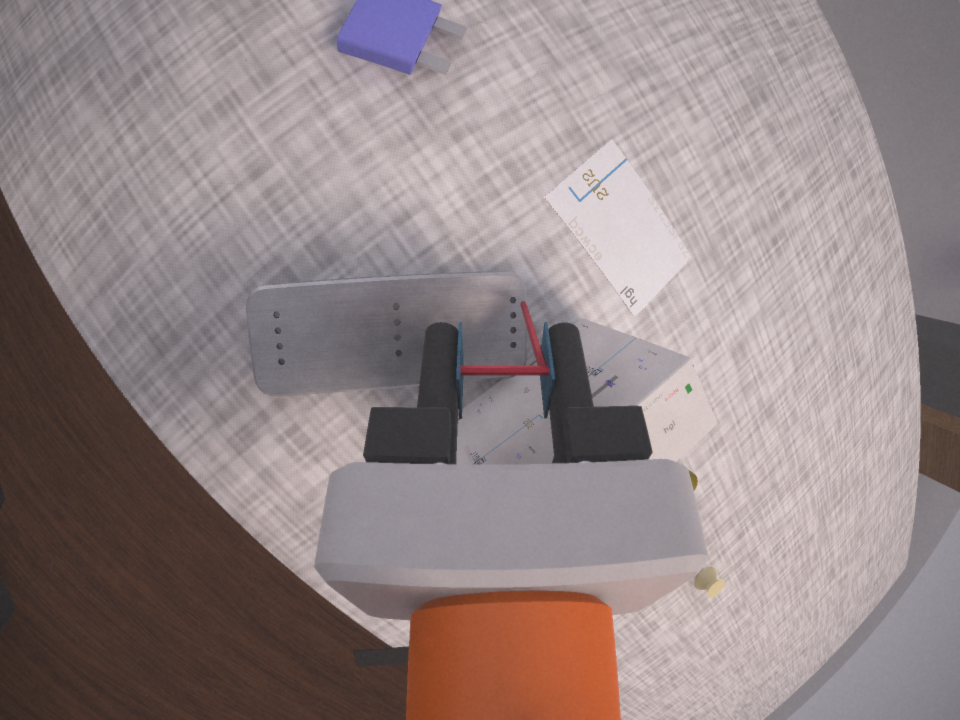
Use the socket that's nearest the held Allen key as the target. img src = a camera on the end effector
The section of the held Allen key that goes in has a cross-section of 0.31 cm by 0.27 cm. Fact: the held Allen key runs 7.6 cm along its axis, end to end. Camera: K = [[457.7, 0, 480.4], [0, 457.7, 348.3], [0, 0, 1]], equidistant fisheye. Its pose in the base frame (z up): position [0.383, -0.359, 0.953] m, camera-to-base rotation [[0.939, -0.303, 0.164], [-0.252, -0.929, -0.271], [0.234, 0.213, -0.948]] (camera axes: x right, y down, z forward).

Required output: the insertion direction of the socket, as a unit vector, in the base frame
[0.00, 0.00, -1.00]
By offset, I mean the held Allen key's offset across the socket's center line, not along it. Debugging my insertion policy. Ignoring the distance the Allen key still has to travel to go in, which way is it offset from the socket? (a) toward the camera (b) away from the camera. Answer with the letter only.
b
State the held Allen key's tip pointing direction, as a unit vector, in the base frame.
[0.27, 0.10, -0.96]
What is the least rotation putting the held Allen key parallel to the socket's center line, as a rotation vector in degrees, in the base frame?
[-6, 15, 0]
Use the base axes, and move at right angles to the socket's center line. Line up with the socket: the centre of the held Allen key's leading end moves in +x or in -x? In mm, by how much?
-x, 2 mm
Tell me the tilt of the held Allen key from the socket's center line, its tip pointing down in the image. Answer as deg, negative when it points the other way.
-13
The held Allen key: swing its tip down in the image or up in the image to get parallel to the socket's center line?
down
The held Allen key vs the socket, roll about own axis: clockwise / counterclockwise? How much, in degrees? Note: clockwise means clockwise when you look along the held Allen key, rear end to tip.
Hard to tell from this view: probably between 11° clockwise and 28° counterclockwise. I'd look again from closer, or from another side.
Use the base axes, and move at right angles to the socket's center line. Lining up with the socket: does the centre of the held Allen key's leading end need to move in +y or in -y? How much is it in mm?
+y, 1 mm
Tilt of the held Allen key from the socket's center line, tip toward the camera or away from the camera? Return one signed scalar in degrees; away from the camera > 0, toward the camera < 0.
9
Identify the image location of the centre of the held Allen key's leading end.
(523, 303)
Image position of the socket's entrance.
(513, 300)
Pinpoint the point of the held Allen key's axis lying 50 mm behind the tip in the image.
(535, 342)
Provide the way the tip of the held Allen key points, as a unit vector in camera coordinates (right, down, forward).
[0.00, -0.37, 0.93]
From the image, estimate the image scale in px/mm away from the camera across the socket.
1.9
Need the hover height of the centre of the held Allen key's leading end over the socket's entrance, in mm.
10 mm
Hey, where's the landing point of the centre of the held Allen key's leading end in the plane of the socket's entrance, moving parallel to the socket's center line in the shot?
(516, 301)
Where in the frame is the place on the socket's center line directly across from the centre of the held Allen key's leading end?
(519, 302)
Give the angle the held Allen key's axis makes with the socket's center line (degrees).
16°
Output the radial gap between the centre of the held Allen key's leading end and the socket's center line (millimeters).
2 mm
